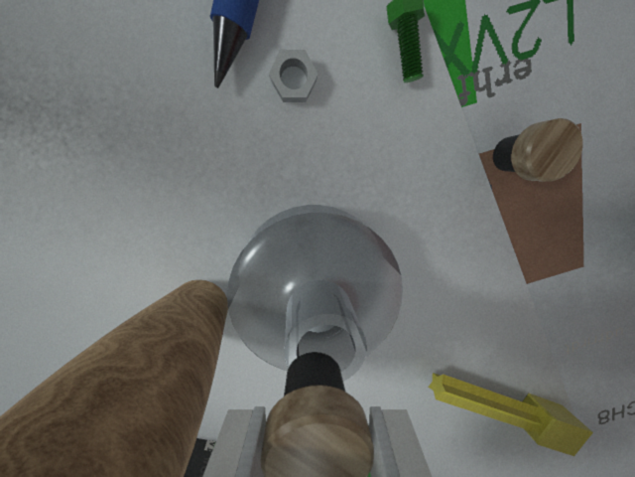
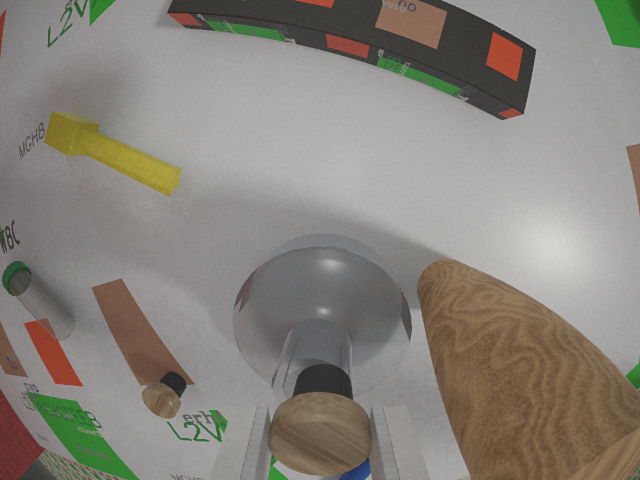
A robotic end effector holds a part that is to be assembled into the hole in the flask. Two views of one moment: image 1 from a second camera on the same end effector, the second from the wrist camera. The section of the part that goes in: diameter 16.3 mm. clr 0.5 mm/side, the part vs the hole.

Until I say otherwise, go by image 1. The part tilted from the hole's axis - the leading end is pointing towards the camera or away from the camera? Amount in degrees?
0°
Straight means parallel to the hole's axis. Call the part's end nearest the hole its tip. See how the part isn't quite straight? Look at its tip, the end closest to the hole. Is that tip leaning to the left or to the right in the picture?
Right
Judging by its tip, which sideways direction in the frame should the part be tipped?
Left
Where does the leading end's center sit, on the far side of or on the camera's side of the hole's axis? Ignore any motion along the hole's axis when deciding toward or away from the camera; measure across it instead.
Far side
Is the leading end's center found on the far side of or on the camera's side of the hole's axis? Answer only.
Far side
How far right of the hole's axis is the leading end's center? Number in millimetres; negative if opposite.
-4
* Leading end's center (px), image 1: (313, 375)
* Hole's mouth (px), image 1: (326, 351)
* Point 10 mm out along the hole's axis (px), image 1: (330, 377)
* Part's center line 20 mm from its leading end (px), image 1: (317, 446)
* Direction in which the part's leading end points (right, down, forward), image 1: [-0.05, -0.26, 0.96]
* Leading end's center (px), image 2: (323, 385)
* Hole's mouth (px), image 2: (311, 390)
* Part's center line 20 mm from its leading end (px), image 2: (319, 439)
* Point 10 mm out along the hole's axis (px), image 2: (307, 414)
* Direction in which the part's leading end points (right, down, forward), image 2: [0.05, -0.22, 0.97]
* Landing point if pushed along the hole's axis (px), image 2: (324, 378)
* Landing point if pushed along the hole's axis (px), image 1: (313, 367)
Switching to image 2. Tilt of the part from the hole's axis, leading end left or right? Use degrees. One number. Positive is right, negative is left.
-2
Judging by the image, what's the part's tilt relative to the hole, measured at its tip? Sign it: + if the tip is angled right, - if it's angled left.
-2°
